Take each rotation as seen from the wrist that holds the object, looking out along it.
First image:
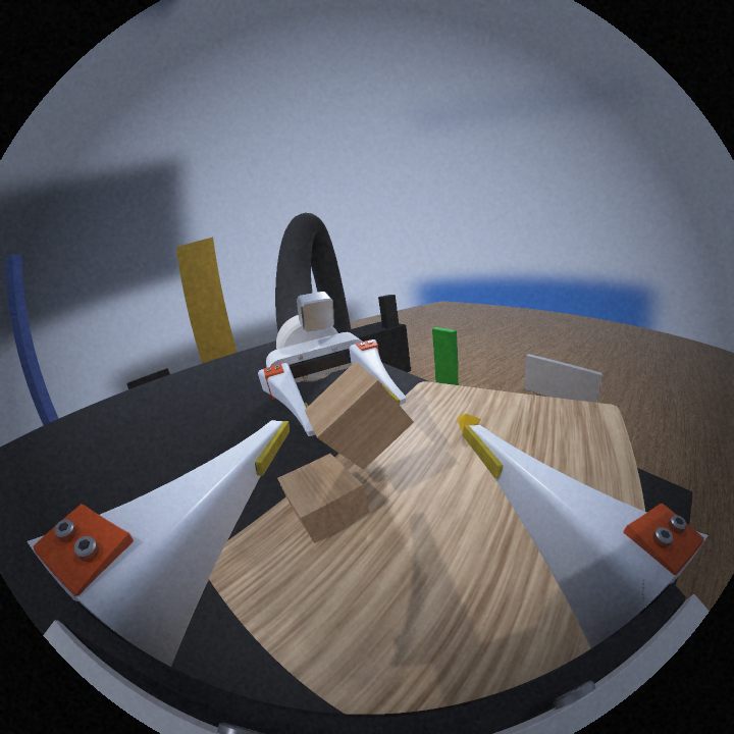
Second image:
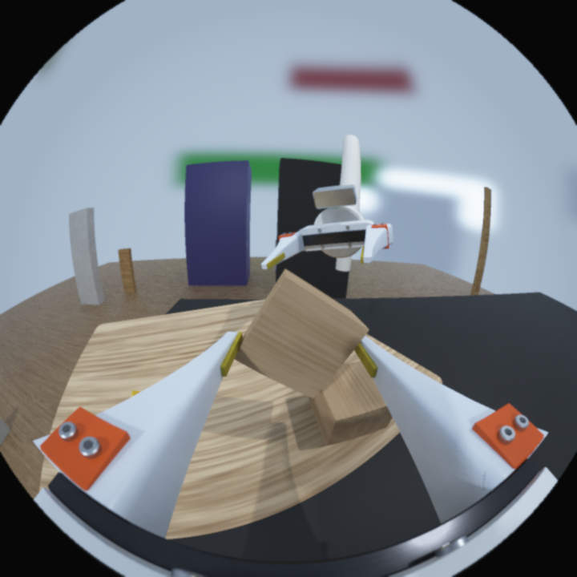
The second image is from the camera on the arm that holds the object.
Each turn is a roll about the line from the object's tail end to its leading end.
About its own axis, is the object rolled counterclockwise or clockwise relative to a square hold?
Clockwise
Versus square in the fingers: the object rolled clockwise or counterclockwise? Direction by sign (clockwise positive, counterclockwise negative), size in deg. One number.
+31
